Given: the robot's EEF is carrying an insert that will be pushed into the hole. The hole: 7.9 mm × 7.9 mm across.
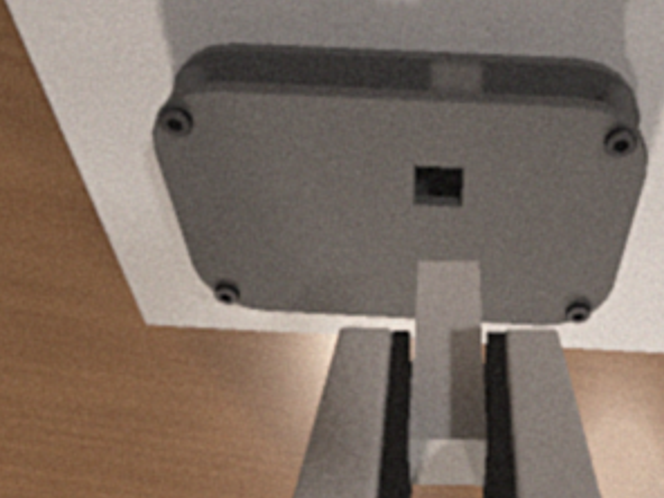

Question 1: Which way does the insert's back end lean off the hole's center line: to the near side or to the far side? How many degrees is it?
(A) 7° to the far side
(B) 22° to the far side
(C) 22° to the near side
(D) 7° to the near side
D
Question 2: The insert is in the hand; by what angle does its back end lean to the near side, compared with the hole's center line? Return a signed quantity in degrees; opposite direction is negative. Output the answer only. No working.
+7
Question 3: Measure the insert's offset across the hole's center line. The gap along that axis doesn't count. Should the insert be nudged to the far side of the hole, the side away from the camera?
Yes
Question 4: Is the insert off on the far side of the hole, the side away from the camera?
No
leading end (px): (448, 284)
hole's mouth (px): (438, 186)
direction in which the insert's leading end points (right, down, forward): [0.02, -0.69, 0.73]
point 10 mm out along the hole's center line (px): (434, 229)
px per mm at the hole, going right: 6.2
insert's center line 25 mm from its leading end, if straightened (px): (437, 465)
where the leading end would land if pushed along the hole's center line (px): (458, 129)
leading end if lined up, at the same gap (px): (425, 339)
